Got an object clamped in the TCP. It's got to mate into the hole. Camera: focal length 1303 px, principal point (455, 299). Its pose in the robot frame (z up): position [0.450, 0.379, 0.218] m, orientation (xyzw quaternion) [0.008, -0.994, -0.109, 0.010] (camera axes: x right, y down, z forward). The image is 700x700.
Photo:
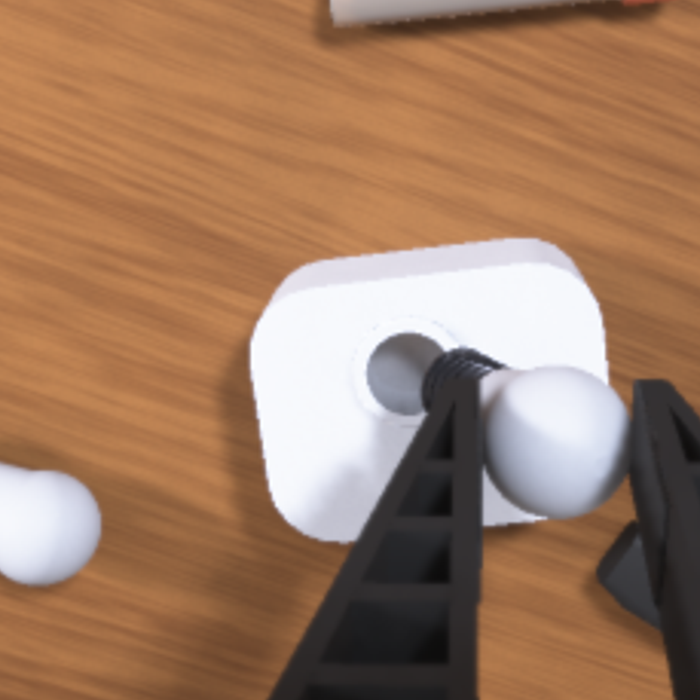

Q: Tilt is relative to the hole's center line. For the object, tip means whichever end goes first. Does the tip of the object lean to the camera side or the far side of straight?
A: It leans to the camera side, by 3°.
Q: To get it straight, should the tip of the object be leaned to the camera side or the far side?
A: Lean it 3° to the far side.
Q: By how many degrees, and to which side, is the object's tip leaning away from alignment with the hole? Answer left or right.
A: 30 degrees, left
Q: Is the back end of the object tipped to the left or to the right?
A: right
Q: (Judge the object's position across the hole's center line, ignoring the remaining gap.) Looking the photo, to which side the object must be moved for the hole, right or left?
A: Left
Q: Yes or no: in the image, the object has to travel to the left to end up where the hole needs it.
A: Yes
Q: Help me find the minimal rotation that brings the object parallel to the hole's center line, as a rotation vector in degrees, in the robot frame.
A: [2, 30, 0]
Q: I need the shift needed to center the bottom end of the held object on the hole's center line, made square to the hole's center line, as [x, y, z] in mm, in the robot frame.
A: [6.7, 3.0, 0.0]
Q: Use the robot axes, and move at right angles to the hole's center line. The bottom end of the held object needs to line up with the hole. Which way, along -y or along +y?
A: +y
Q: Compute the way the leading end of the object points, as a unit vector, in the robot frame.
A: [0.50, -0.03, -0.86]
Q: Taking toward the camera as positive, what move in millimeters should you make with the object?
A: -3 mm
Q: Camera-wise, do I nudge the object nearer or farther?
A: farther
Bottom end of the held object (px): (455, 386)
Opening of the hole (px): (409, 374)
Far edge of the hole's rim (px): (409, 415)
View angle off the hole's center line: 16 degrees
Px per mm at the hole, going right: 6.5
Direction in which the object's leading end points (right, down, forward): [-0.52, -0.23, 0.83]
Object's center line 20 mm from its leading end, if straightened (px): (457, 431)
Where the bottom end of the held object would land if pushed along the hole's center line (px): (453, 355)
